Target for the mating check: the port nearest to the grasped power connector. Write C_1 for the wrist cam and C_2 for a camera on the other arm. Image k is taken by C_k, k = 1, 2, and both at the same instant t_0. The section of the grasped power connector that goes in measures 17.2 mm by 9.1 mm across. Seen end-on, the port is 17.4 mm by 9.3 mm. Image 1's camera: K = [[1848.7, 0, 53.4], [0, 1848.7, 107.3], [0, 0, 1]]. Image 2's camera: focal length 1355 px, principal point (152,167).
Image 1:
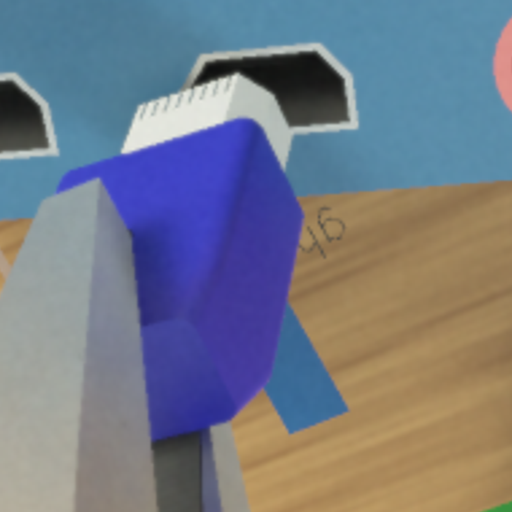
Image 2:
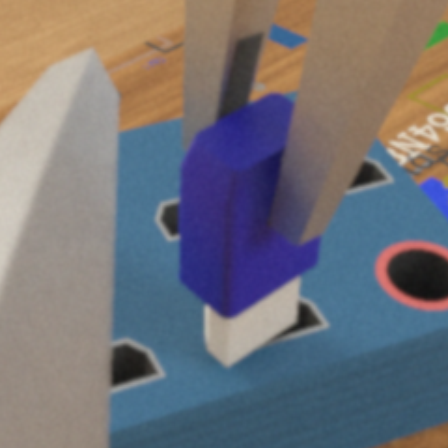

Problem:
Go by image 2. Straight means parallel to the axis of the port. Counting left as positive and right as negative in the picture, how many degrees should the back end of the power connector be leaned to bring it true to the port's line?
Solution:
-3.3°

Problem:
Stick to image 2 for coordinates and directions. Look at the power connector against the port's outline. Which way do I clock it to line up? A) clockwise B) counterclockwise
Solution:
A

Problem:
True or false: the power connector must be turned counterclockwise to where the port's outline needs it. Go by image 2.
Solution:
False

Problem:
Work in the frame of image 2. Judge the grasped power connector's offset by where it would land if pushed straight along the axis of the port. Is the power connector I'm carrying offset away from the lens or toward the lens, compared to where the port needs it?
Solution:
It's offset toward the lens.

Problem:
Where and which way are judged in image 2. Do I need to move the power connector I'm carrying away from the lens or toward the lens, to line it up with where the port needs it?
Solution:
I need to move it away from the lens.

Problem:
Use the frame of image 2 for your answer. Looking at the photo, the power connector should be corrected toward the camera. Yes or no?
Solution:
No

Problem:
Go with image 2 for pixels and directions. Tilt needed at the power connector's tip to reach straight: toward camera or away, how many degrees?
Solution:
Toward, 2.3°

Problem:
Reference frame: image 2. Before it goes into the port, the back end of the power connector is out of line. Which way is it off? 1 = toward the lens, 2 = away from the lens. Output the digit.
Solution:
1

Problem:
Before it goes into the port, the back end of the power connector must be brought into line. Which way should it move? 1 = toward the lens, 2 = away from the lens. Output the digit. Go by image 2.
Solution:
2

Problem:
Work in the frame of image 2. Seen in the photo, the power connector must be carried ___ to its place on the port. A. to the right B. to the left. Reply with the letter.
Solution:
A
